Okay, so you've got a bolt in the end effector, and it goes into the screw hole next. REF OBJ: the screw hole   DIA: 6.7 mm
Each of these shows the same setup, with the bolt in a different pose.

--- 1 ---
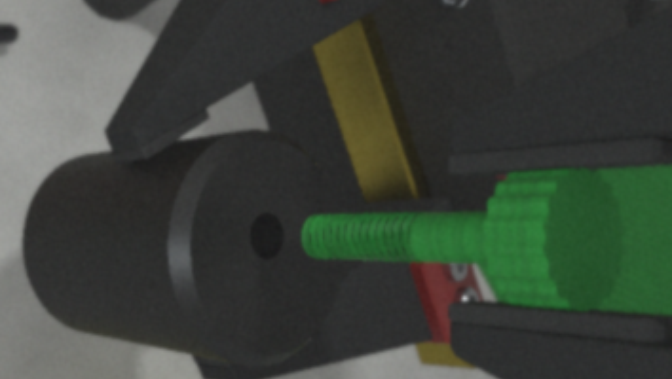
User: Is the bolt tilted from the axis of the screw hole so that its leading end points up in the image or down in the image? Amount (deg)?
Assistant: 0°
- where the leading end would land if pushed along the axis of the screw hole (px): (267, 236)
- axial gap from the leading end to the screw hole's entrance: 8 mm

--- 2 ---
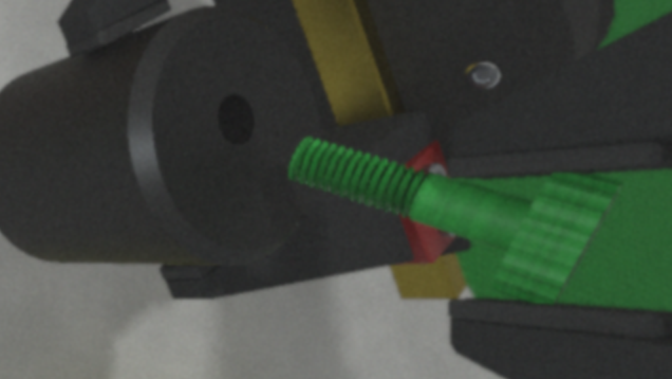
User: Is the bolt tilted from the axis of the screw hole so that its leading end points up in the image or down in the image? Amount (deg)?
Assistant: up, 27°
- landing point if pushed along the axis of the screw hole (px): (269, 161)
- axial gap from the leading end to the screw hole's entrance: 4 mm

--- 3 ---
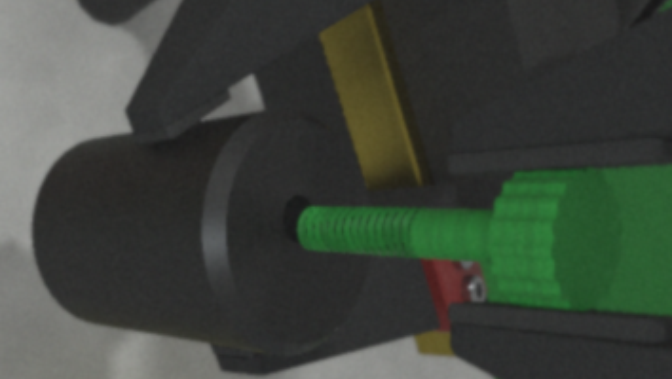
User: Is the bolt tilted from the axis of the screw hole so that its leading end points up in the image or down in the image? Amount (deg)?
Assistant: up, 2°
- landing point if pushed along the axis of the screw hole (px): (293, 228)
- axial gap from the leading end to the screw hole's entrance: 3 mm

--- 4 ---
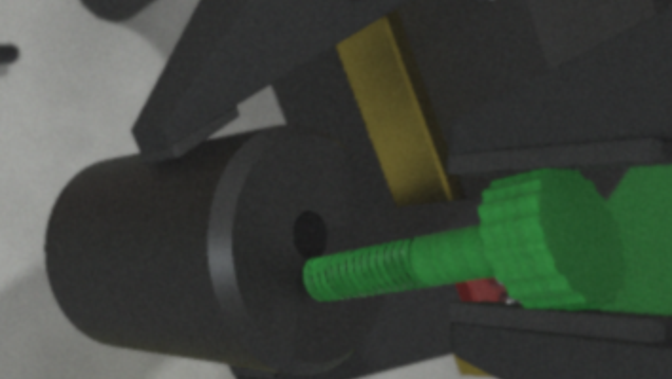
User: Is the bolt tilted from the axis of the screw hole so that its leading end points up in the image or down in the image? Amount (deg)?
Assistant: down, 10°
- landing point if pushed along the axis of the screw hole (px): (310, 280)
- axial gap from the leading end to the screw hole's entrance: 1 mm
